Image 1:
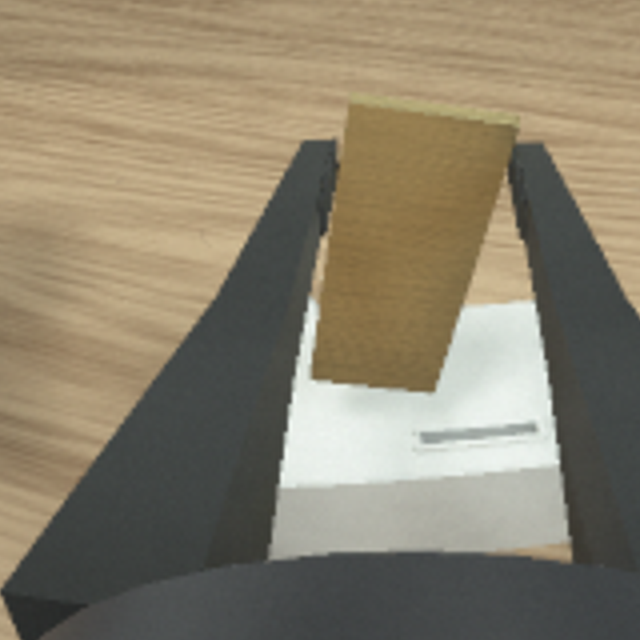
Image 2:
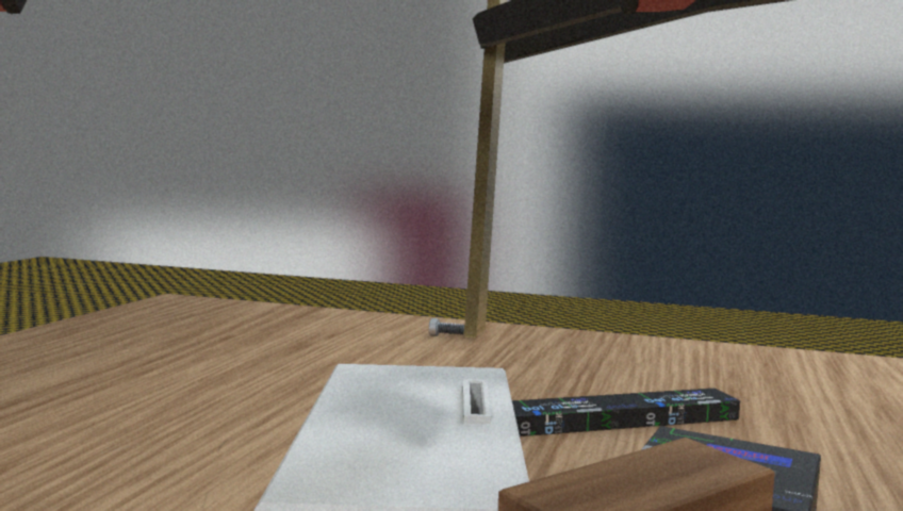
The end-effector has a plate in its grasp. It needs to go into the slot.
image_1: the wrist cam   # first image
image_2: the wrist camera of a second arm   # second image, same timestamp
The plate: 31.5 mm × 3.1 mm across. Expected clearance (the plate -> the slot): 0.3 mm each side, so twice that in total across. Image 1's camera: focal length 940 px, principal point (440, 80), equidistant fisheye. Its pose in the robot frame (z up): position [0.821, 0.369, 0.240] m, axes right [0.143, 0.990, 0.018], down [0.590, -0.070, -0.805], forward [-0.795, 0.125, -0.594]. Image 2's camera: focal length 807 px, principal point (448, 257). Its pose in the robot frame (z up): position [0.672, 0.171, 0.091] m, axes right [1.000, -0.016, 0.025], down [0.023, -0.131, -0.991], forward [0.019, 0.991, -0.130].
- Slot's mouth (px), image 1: (479, 432)
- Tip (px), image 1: (372, 382)
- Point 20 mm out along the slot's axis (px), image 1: (483, 391)
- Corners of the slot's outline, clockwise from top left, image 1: (420, 431), (536, 420), (538, 431), (421, 442)
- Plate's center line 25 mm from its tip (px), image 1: (385, 324)
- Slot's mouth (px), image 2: (476, 396)
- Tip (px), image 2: (475, 333)
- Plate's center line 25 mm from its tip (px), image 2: (481, 237)
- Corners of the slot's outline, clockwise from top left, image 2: (469, 381), (480, 381), (483, 413), (470, 413)
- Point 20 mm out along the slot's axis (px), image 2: (478, 330)
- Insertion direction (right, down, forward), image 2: [-0.02, 0.99, 0.13]
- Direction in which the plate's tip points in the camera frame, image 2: [-0.07, 1.00, -0.03]
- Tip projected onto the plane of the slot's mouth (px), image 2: (472, 428)
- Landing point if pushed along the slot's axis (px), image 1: (375, 435)
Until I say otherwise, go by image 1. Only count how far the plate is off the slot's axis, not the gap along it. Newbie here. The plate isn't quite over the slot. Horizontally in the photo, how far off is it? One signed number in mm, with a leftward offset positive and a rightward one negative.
+28 mm
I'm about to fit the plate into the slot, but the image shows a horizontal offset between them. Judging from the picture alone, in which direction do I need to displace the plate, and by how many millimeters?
Right, 28 mm.
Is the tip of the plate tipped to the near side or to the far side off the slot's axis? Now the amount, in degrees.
1° to the far side
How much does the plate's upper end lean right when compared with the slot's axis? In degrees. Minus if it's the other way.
+9
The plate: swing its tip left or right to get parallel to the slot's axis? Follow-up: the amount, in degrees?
9° right
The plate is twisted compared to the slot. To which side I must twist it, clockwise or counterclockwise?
Counterclockwise
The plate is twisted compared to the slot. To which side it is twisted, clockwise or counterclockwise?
Clockwise
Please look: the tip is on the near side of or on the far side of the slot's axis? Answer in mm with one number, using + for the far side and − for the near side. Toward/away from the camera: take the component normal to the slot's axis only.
-2
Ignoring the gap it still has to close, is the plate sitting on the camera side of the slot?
Yes
